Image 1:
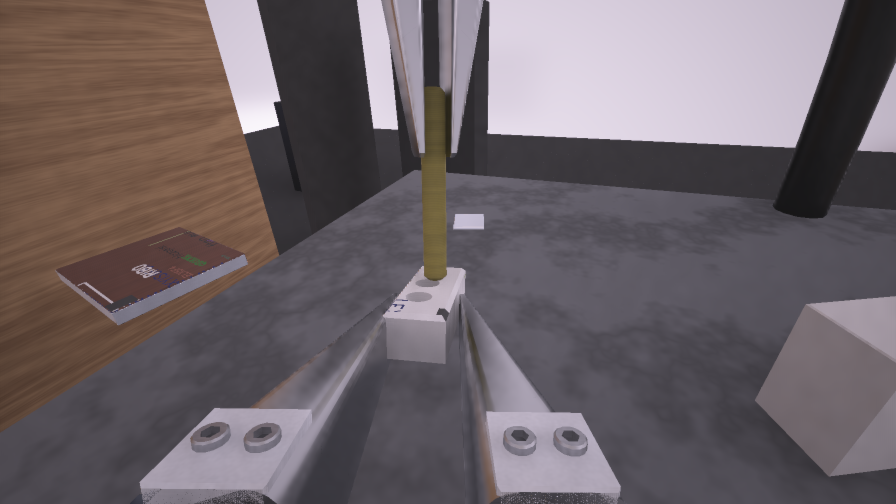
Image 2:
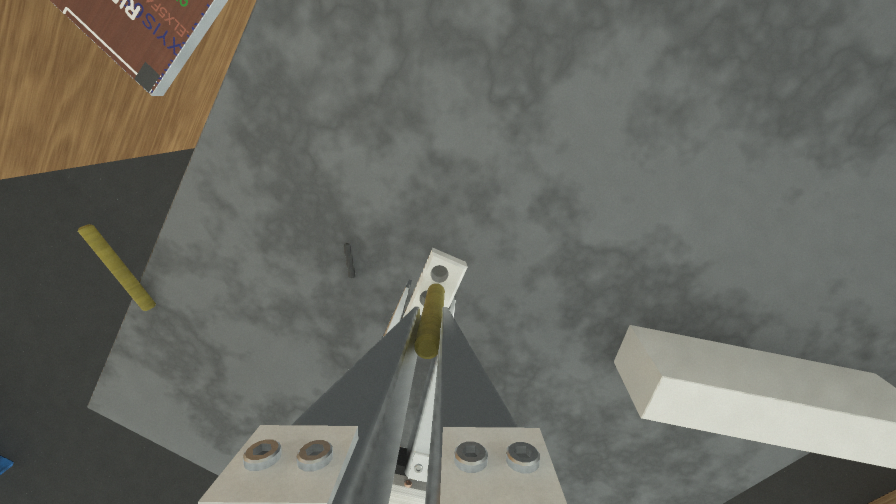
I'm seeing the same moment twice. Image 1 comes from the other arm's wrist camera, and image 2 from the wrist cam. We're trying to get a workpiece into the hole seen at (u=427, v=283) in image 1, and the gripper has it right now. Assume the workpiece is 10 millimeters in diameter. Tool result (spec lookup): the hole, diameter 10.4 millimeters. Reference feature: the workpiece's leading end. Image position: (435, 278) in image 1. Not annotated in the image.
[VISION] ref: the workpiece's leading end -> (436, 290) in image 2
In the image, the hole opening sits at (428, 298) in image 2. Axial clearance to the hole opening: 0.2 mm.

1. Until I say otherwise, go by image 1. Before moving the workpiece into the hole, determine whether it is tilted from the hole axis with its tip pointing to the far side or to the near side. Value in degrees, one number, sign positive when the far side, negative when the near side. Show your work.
If it were straight, the workpiece would be seen about 71° from end-on
It's seen about 71° from end-on
Its back end leans 71 - 71 = 0°
Final answer: 0
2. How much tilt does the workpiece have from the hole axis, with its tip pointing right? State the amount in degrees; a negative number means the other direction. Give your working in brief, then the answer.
Tip at (435, 278)
50 mm back along its center line: (433, 161)
If it were straight, that would be at (435, 161)
The difference has a component of 2.4 px left
At about 2.46 px/mm, that's 2.4 / 2.46 = 1.0 mm
Its back end leans asin(1.0 / 50) = 1° that way, so its tip points right
Final answer: 1
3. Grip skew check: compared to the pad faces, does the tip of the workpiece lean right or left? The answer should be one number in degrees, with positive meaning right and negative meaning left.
0
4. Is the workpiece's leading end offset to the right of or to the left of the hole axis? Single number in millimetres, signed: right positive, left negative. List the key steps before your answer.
Tip at (435, 278), hole at (427, 283)
Gap along the axis ≈ 0.2 mm
Pushed straight in, it lands at (435, 278)
Its miss has a component of 8.0 px right
Scale that way ≈ 2.31 px/mm
Offset = 8.0 / 2.31 = 3.5 mm
Final answer: 3.5
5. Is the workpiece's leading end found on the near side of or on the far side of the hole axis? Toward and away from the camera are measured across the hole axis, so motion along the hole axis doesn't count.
far side
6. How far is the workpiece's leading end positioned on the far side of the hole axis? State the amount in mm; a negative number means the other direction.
5.6
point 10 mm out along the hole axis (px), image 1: (427, 260)
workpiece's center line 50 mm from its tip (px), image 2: (431, 321)
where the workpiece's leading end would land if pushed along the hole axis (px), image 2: (436, 290)
